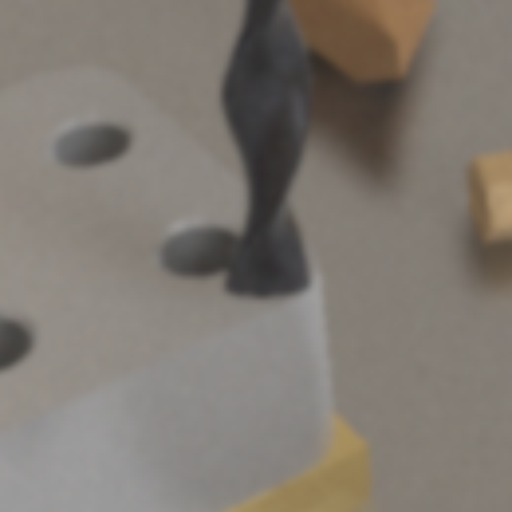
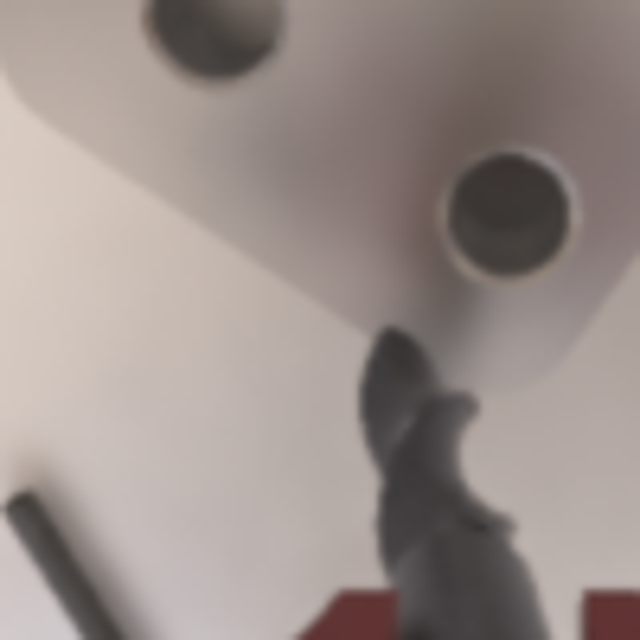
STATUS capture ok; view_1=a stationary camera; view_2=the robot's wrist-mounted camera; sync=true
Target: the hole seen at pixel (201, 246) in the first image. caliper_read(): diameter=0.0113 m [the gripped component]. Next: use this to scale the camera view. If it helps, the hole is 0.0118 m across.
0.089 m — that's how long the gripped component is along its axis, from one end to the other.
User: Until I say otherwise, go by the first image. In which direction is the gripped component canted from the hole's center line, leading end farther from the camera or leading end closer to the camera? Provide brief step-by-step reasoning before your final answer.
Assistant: If it were straight, the gripped component would be seen about 52° from end-on
It's seen about 56° from end-on
Its rear end leans 56 - 52 = 4° farther from the camera, so its leading end points closer to the camera
Final answer: Closer
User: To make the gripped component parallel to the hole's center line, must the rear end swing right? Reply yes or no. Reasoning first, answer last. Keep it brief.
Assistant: Leading end at (267, 287)
30 mm back along its center line: (265, 80)
If it were straight, that would be at (244, 91)
The difference has a component of 22.6 px right
At about 8.26 px/mm, that's 22.6 / 8.26 = 2.7 mm
Its rear end leans asin(2.7 / 30) = 5° that way, so its leading end points left
Final answer: No
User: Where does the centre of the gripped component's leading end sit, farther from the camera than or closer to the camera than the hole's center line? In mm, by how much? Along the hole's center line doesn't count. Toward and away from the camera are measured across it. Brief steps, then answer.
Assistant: Leading end at (267, 287), hole at (201, 246)
Gap along the axis ≈ 3.7 mm
Pushed straight in, it lands at (269, 310)
Its miss has a component of 71.3 px closer to the camera
Scale that way ≈ 4.68 px/mm
Offset = 71.3 / 4.68 = 15.2 mm
Final answer: Closer, 15.2 mm
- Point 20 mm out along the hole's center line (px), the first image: (185, 124)
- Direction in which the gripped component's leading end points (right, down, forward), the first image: [0.03, 0.90, 0.43]
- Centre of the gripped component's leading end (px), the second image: (411, 376)
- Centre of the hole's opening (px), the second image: (509, 218)
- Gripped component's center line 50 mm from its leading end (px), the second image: (461, 598)
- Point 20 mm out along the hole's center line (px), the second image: (511, 268)
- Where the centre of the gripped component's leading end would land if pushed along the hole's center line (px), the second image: (413, 365)
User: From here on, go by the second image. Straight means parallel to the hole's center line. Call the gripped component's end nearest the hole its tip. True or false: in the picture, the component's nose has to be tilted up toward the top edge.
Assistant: False
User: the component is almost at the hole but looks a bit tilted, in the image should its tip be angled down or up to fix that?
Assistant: its tip should be angled down.
